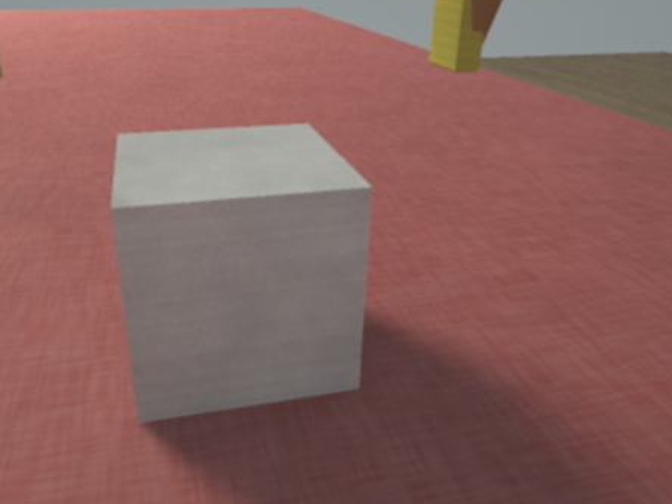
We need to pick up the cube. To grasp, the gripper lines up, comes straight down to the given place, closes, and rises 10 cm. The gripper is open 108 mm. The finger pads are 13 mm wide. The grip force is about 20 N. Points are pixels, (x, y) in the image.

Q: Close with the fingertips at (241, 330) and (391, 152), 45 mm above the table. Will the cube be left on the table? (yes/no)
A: yes
